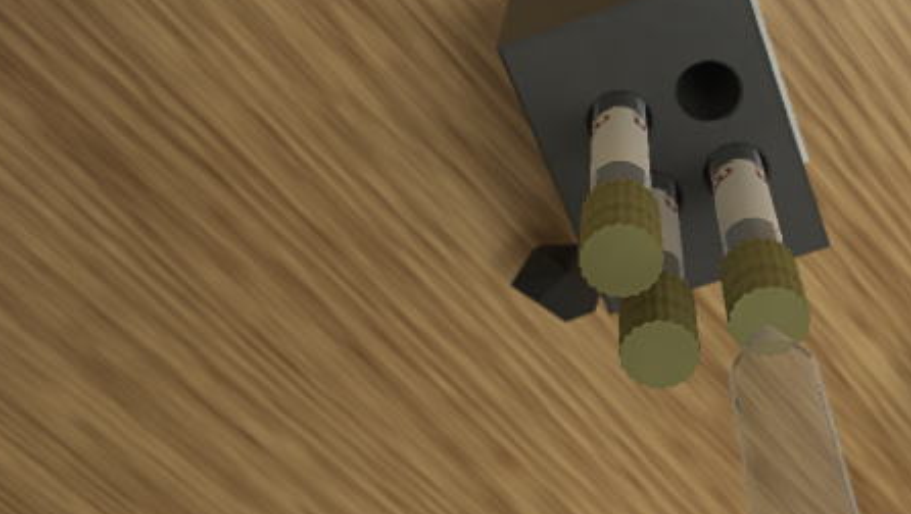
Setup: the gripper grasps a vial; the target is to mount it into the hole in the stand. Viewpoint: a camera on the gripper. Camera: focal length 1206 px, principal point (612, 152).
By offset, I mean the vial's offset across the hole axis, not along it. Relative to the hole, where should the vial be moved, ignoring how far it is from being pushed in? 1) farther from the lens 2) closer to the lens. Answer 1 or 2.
1
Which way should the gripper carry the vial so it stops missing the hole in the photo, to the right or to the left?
It should carry it to the left.
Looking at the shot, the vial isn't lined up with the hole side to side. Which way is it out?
Right
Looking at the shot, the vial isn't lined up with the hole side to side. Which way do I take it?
Left
